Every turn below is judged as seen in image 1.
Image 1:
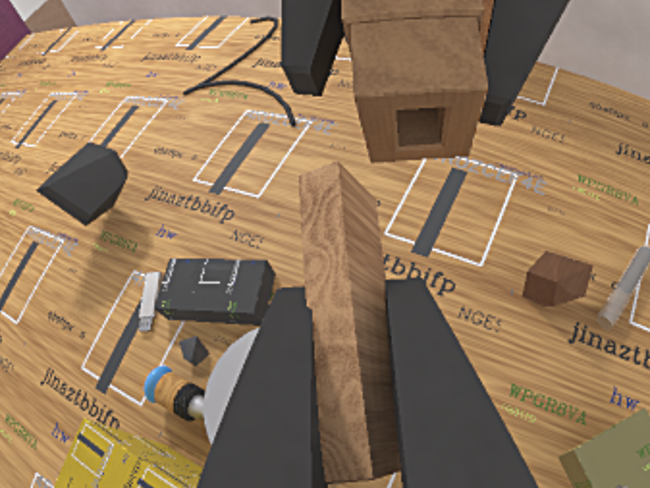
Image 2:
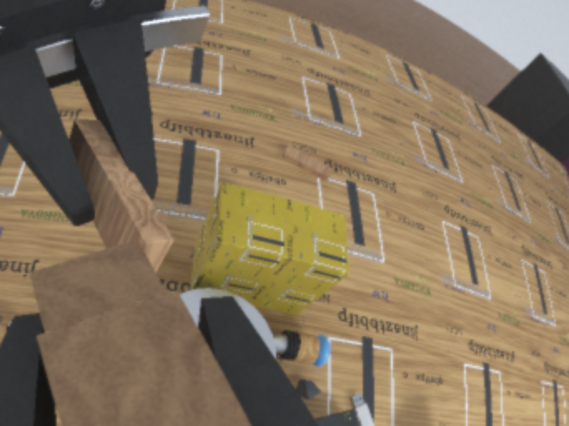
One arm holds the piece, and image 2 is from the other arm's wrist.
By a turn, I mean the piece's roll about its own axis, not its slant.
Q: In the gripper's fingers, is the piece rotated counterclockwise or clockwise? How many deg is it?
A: 23° counterclockwise

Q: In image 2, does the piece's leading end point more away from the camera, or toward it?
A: Toward

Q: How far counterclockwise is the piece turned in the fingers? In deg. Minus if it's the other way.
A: 23
